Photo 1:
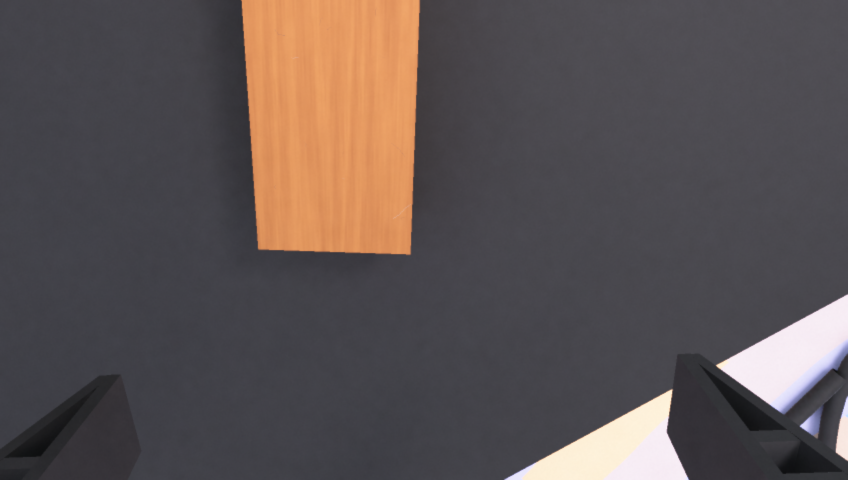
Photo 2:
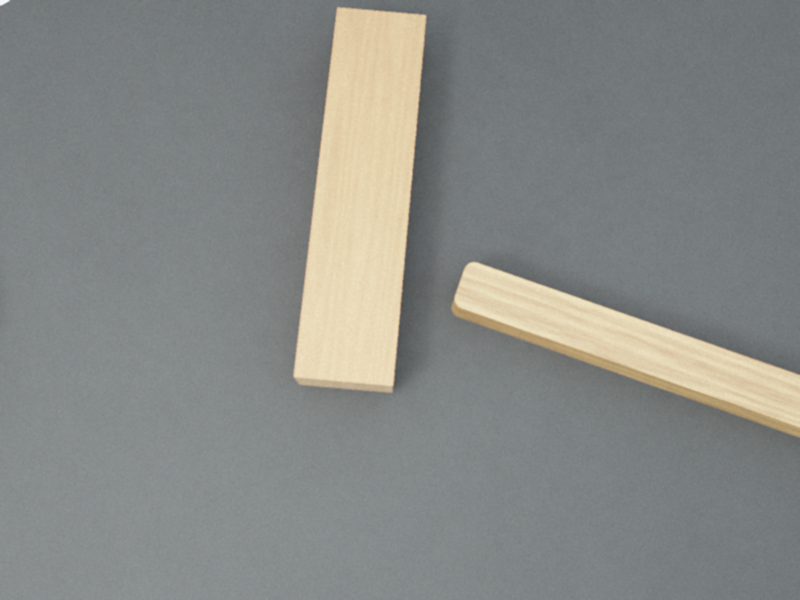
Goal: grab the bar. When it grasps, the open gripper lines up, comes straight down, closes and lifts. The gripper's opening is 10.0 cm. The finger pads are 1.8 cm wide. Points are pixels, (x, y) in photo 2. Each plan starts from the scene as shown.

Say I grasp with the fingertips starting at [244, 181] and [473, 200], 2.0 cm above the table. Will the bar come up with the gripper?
Yes

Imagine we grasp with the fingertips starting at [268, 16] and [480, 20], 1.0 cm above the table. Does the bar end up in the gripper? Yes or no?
Yes

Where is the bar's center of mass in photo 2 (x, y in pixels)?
[364, 196]

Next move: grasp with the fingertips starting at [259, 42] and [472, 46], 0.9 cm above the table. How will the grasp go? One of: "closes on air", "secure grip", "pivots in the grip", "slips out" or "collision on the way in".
secure grip

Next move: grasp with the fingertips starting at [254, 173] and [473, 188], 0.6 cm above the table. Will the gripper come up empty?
No.

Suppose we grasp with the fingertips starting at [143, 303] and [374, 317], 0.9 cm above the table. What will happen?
A finger hits the bar on the way in.

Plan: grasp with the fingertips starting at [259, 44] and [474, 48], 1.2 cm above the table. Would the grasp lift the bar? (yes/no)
yes

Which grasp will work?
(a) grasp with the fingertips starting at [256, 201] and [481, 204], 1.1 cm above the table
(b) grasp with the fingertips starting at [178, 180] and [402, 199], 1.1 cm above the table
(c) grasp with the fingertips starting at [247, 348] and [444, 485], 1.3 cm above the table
(a)
